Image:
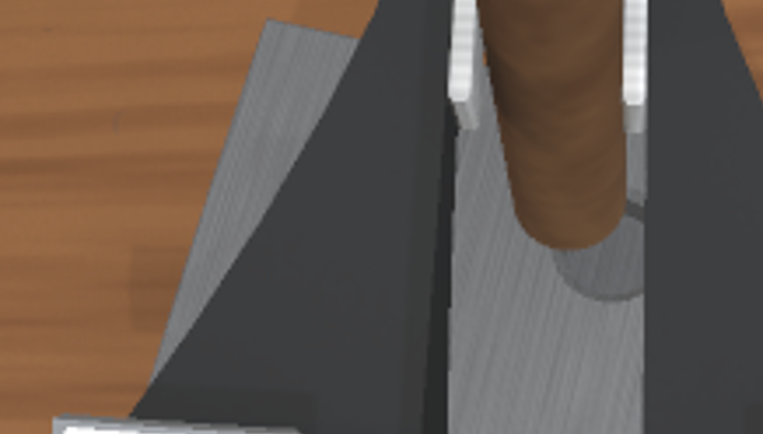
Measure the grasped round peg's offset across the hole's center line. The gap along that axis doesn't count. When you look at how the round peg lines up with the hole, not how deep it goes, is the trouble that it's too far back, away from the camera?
No
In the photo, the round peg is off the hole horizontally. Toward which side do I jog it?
The right side
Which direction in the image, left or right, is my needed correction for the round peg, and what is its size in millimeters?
Right, 3.9 mm
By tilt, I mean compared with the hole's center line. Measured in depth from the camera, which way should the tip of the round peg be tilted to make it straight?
Away from the camera
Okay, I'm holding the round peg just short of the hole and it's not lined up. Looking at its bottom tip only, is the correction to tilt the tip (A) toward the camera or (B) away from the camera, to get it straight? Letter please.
B
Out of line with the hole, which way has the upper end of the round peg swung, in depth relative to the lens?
Away from the lens
